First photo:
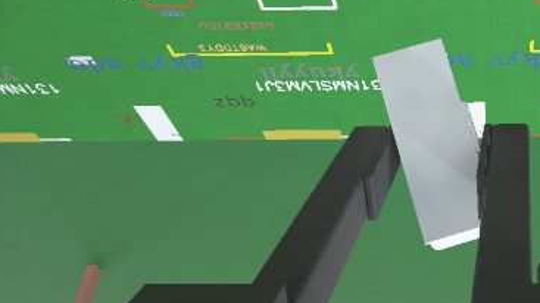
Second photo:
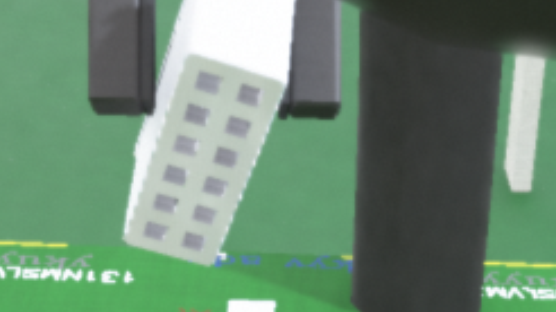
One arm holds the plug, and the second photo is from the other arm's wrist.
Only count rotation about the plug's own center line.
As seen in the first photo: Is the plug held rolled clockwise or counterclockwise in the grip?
Counterclockwise

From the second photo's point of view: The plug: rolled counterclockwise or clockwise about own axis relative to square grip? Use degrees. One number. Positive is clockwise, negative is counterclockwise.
17

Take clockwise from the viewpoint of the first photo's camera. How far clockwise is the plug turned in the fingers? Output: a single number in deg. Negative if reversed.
-17

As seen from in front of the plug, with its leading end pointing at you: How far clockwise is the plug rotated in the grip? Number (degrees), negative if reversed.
17
